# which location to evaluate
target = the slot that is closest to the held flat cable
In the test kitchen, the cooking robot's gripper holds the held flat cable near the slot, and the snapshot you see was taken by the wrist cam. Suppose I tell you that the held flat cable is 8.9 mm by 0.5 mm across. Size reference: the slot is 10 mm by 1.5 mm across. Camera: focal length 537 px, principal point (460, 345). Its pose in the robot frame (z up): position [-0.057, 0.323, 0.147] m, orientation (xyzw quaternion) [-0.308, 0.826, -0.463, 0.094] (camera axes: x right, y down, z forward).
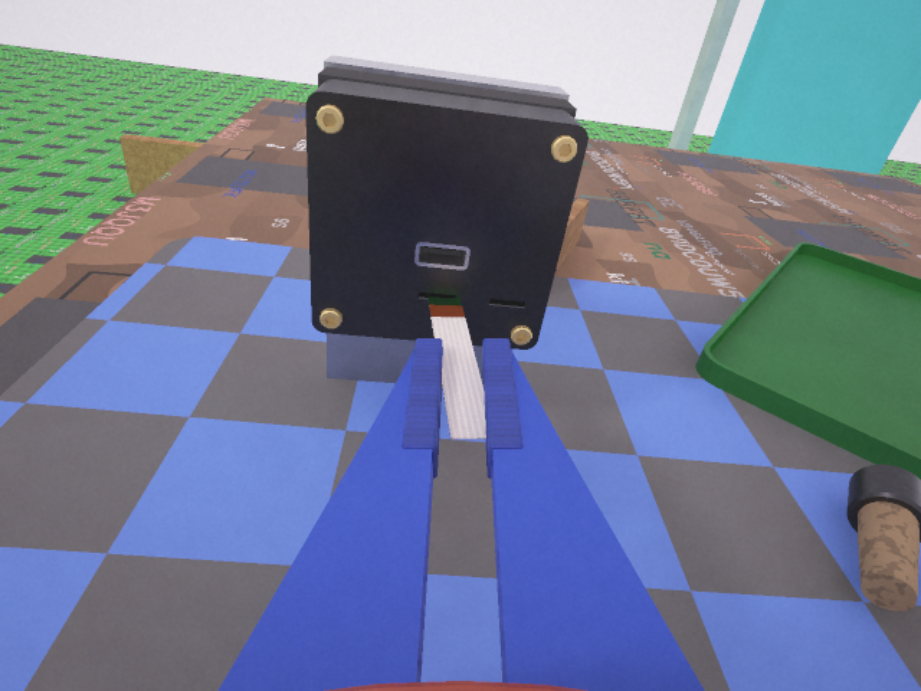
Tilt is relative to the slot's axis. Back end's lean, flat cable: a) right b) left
a

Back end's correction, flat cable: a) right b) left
b

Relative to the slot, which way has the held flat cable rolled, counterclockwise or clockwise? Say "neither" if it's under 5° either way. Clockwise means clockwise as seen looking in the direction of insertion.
neither

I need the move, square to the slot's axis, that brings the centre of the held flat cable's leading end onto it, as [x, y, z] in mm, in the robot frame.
[1.4, 1.2, 0.0]

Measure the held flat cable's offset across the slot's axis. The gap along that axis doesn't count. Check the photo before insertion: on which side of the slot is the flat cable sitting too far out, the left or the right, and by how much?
The right, 1.9 mm

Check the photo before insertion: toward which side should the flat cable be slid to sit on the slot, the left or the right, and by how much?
The left, 1.9 mm

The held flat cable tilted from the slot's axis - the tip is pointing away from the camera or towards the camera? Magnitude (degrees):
1° towards

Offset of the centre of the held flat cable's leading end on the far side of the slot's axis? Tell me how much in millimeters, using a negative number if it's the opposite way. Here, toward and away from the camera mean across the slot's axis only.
+0.2

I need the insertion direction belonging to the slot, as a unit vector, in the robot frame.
[0.63, -0.77, 0.00]

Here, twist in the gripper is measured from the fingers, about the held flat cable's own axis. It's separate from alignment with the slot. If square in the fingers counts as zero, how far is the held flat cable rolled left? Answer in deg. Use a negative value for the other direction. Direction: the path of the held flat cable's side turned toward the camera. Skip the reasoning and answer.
-7

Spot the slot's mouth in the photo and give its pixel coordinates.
(437, 296)

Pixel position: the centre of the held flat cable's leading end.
(444, 298)

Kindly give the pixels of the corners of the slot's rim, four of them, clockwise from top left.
(419, 292), (455, 296), (454, 300), (419, 297)

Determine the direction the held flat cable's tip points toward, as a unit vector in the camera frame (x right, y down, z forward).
[-0.13, -0.57, 0.81]

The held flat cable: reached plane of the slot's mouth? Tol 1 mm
Yes

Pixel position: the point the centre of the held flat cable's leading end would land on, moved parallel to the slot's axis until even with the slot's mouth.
(444, 297)

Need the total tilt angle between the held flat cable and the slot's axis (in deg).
5
